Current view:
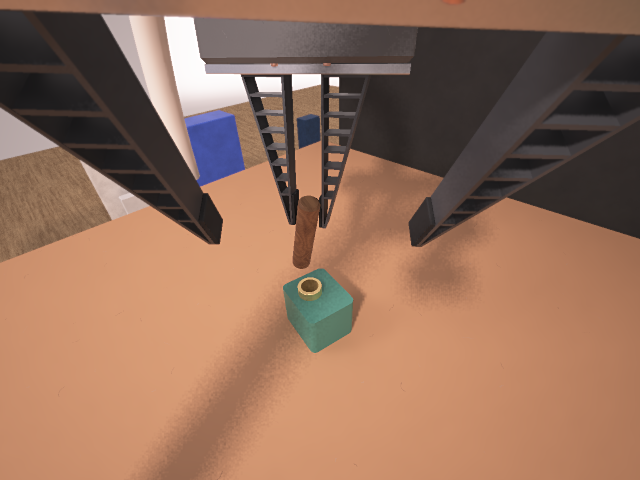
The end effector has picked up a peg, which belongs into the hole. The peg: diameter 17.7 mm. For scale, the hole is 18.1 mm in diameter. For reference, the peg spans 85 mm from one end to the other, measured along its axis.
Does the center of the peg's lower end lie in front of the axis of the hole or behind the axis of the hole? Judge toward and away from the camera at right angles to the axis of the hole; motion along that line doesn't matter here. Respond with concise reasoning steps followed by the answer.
Leading end at (301, 262), hole at (309, 285)
Gap along the axis ≈ 25.9 mm
Pushed straight in, it lands at (302, 281)
Its miss has a component of 5.3 px away from the viewer
Scale that way ≈ 0.69 px/mm
Offset = 5.3 / 0.69 = 7.7 mm
So: behind
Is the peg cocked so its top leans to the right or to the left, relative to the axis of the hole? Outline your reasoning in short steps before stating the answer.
Leading end at (301, 262)
50 mm back along its center line: (305, 230)
If it were straight, that would be at (296, 220)
The difference has a component of 7.7 px to the right
At about 1.14 px/mm, that's 7.7 / 1.14 = 6.8 mm
Its top leans asin(6.8 / 50) = 8° that way, so its leading end points to the left
So: right
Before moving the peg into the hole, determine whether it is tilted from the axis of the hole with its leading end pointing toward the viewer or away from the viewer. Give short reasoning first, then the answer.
If it were straight, the peg would be seen about 49° from end-on
It's seen about 34° from end-on
Its top leans 49 - 34 = 15° toward the viewer, so its leading end points away from the viewer
So: away
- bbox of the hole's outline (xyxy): [301, 279, 318, 292]
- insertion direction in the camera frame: [0.03, 0.79, 0.61]
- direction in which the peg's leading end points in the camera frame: [-0.13, 0.61, 0.78]
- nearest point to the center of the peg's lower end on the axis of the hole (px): (308, 267)
